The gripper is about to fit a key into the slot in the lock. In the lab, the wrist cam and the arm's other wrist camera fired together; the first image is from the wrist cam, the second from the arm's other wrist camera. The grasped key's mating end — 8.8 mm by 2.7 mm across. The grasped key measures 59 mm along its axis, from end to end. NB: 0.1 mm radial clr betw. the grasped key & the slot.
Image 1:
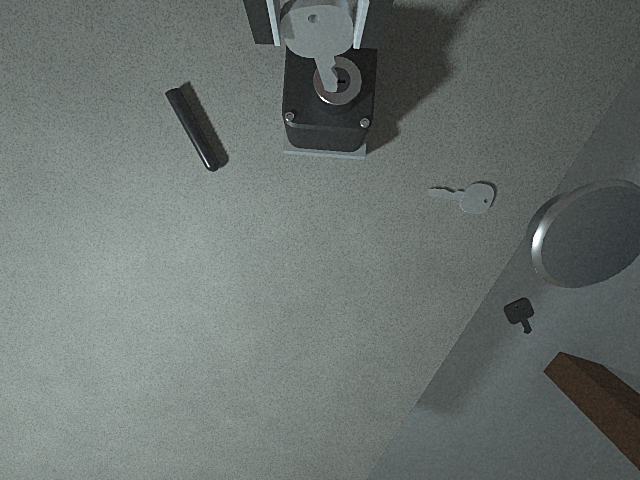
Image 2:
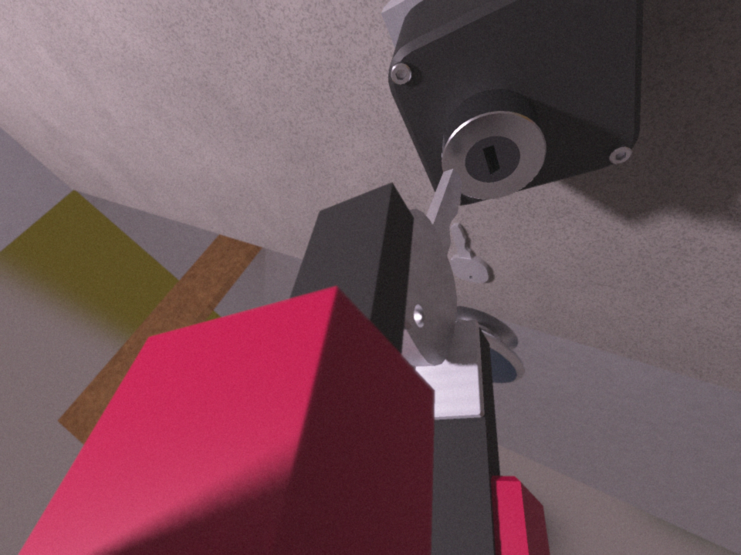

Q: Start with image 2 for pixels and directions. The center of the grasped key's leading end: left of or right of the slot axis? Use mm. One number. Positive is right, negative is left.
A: -10.0
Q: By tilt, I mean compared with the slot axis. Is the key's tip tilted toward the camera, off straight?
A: No.
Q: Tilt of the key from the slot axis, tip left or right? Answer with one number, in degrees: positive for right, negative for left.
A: 7
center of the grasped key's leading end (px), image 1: [333, 89]
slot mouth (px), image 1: [337, 80]
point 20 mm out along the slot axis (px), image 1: [341, 55]
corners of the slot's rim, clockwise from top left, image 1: [330, 76], [345, 78], [345, 83], [329, 82]
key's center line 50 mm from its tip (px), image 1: [315, 20]
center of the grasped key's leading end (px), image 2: [455, 179]
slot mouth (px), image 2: [492, 160]
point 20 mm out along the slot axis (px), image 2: [496, 206]
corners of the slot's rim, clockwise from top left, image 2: [482, 148], [493, 144], [501, 171], [490, 174]
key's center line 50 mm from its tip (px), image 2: [414, 304]
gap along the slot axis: 7.1 mm
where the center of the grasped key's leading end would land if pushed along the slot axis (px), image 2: [455, 165]
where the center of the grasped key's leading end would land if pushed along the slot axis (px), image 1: [332, 96]
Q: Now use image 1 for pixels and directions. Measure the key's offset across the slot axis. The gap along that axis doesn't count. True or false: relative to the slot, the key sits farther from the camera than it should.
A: False
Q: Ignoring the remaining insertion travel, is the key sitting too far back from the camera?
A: No.
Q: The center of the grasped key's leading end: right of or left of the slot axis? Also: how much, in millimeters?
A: left, 1.6 mm
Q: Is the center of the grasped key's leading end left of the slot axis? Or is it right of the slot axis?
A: left
